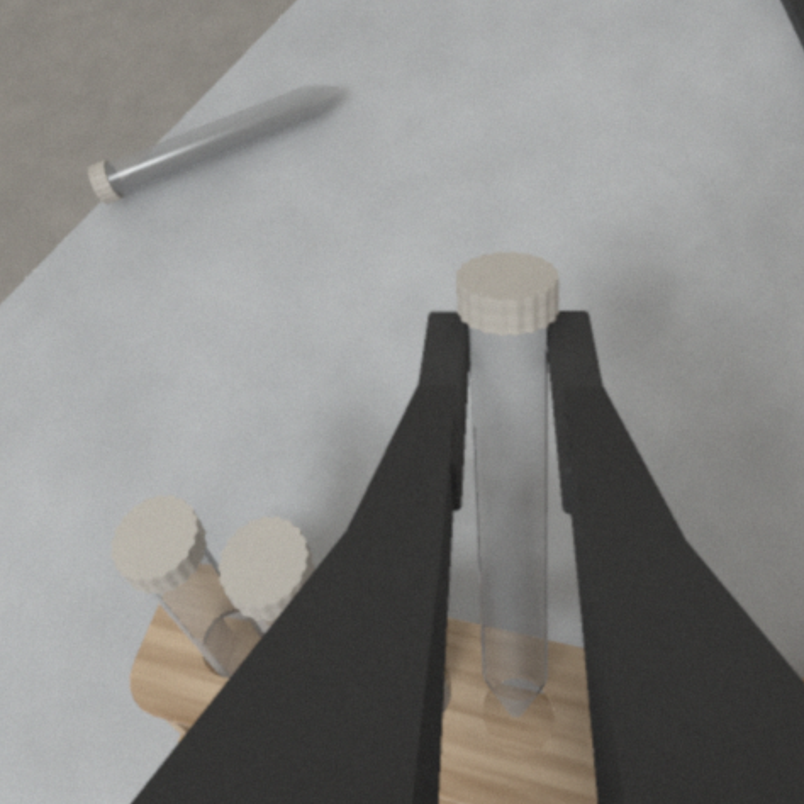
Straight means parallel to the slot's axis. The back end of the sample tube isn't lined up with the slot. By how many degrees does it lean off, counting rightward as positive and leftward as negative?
+3°

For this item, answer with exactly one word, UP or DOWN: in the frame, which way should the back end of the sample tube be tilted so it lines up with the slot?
DOWN

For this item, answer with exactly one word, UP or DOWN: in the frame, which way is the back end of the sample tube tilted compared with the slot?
UP

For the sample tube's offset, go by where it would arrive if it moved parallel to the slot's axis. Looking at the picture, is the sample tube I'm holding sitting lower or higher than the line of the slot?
lower

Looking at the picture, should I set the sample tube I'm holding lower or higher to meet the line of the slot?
higher

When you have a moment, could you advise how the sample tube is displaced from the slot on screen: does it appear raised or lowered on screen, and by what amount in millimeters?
Lowered, 0.9 mm
